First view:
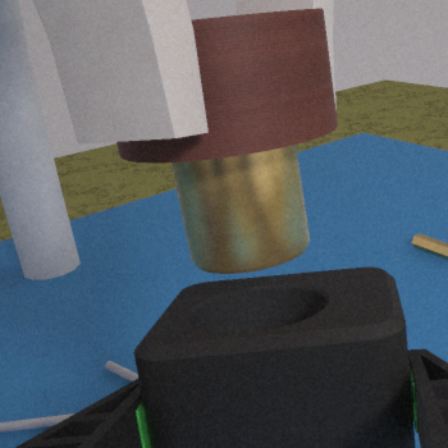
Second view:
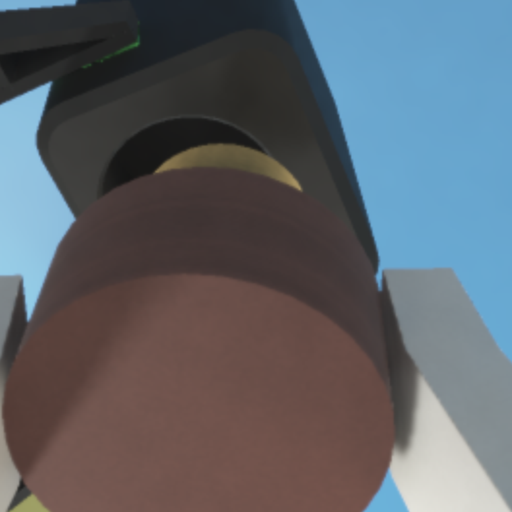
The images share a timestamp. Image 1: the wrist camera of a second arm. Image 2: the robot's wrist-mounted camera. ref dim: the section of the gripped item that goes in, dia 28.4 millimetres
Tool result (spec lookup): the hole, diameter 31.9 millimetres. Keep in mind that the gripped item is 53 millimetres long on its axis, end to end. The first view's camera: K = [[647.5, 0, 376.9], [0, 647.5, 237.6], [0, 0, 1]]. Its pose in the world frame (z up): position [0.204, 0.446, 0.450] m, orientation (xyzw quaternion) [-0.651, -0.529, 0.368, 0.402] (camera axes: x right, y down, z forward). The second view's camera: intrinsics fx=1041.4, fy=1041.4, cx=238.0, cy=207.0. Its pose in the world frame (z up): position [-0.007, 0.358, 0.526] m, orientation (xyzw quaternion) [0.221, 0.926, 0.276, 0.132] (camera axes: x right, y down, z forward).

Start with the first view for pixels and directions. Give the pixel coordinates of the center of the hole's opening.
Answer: [258, 306]
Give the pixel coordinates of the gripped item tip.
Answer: [252, 252]
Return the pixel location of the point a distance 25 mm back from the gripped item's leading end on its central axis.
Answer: [234, 150]
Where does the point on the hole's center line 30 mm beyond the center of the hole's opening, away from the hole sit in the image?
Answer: [241, 180]
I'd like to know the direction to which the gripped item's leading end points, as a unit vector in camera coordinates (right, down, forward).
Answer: [0.10, 0.94, 0.32]
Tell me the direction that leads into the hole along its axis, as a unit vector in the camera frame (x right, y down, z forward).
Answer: [0.08, 0.97, 0.24]
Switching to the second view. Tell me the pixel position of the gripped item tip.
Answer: [224, 215]
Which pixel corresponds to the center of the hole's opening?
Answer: [191, 200]
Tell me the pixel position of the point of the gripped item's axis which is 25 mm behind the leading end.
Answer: [213, 303]
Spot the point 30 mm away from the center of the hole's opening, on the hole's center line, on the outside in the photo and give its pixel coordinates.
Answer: [190, 296]
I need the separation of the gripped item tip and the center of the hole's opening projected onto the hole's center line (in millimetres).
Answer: 11.5 mm
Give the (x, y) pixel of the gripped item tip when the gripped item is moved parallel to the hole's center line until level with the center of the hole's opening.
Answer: [222, 182]
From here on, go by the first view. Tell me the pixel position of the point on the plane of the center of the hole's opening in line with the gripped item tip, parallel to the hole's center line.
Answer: [258, 297]
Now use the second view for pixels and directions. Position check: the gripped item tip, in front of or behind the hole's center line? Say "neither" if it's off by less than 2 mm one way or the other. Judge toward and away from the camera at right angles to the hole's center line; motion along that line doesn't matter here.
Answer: in front
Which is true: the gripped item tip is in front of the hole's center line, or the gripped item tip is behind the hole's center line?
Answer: in front
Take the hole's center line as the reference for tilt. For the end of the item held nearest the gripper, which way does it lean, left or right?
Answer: left
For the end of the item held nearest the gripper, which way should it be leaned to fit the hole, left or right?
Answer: right
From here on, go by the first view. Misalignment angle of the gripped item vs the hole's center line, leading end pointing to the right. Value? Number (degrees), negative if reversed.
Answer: 2
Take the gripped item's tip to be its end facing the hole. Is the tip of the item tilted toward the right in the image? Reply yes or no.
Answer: yes
